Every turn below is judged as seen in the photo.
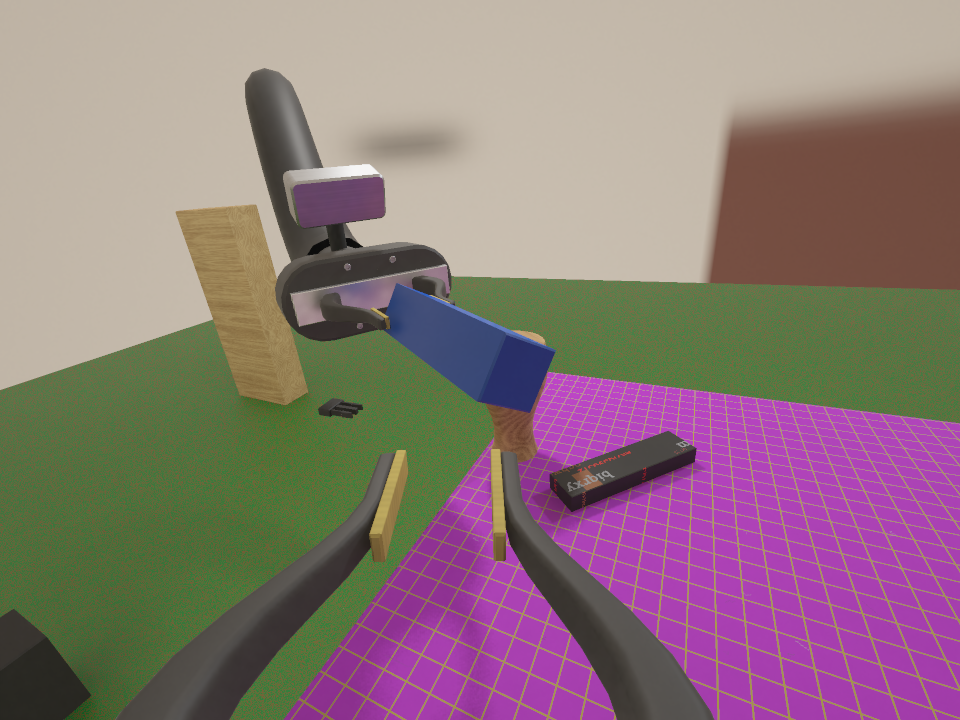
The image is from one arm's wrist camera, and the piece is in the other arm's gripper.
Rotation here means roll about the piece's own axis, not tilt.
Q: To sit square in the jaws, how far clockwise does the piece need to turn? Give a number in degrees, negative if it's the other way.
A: -30
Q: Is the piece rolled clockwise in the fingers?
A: Yes
